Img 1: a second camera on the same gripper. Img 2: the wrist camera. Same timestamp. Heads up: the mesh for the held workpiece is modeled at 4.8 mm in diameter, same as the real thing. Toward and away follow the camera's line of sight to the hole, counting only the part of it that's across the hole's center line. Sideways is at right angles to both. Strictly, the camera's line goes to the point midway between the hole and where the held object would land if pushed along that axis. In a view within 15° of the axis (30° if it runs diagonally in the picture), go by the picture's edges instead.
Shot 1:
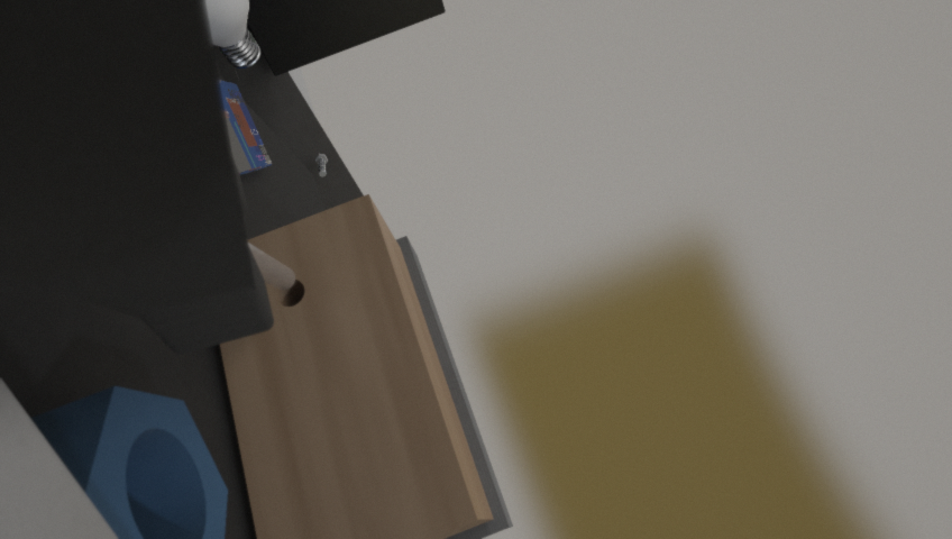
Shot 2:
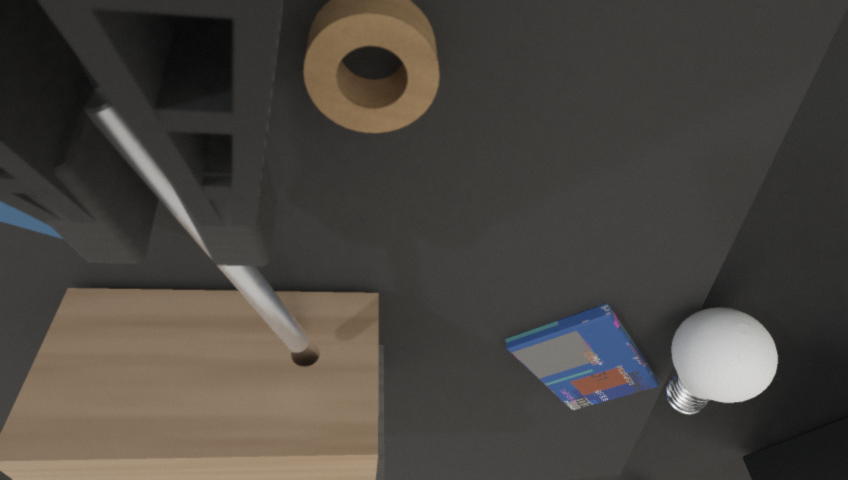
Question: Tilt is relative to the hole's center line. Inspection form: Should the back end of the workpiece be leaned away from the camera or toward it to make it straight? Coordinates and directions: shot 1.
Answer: The back end should be leaned 16° away from the camera.
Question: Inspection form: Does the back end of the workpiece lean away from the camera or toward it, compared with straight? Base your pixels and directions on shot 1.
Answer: The back end leans 16° toward the camera.
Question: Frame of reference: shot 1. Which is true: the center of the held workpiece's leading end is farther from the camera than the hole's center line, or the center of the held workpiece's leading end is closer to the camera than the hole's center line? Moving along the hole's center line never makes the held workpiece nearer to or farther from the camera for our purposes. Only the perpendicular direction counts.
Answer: closer
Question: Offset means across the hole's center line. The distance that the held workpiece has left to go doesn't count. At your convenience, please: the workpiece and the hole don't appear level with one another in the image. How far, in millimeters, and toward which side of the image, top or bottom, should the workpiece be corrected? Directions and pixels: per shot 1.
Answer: Toward the bottom, 1.4 mm
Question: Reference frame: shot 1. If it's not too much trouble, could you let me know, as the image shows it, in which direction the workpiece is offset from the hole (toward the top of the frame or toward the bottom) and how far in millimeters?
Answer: Toward the top of the frame, 1.4 mm
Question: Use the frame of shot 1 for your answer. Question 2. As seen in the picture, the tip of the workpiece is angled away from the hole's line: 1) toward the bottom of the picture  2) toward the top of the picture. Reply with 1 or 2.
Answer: 2
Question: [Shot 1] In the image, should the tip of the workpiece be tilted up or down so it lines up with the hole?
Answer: down
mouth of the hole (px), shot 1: [290, 292]
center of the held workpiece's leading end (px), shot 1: [284, 278]
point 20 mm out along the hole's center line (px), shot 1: [247, 256]
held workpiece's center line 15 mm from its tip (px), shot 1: [262, 266]
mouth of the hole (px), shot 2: [305, 354]
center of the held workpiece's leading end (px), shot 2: [299, 343]
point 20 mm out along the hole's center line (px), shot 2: [299, 304]
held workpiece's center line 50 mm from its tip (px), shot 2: [177, 192]
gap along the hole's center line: 8.1 mm
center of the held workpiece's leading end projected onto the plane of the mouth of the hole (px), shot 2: [302, 361]
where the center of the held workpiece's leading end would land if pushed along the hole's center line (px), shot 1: [299, 292]
